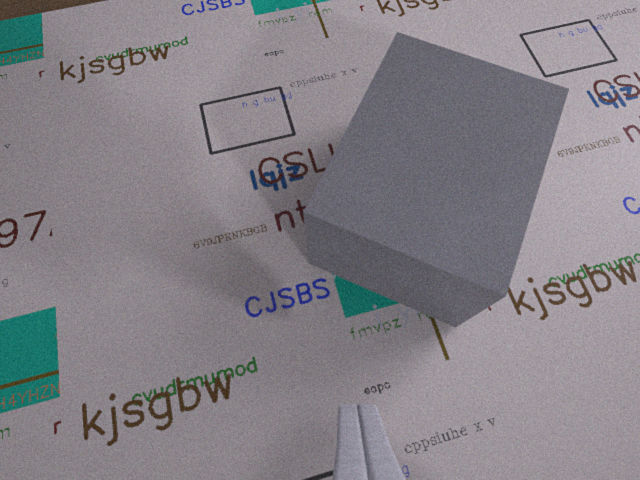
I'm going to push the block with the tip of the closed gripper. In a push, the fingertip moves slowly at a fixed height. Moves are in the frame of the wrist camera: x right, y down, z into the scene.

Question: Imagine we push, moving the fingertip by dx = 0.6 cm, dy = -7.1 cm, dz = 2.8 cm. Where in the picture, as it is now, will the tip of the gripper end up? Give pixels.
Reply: [367, 173]

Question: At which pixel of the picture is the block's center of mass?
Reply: [427, 183]

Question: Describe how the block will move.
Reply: It slides, and turns clockwise by about 25° (seen from above).

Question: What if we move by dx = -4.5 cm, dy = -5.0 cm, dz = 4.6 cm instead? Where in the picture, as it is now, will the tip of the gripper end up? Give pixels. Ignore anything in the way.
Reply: [228, 235]

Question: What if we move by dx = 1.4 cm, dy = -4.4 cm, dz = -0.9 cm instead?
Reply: [412, 255]
